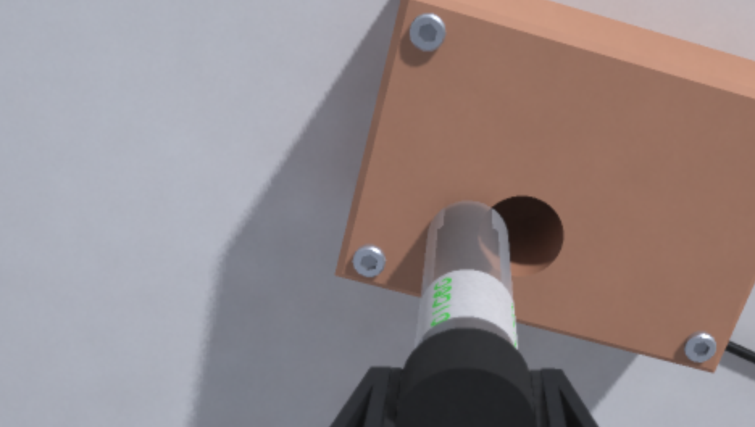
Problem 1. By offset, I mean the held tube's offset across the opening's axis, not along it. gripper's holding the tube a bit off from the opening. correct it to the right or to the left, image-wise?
to the right
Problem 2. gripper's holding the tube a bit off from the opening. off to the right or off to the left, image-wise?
to the left
